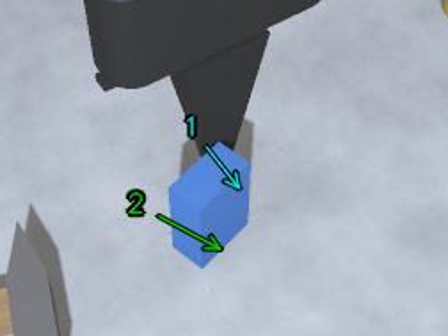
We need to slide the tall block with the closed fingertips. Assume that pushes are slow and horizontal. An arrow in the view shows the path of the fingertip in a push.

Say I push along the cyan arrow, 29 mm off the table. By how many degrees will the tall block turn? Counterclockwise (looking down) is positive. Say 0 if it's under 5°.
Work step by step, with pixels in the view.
The push goes from (206, 146) to (238, 187).
In the view, it goes mostly down.
The center of mass is at (210, 206).
The push's line passes right of the center of mass.
Pushing down, right of the center of mass, turns it clockwise.
Answer: -43
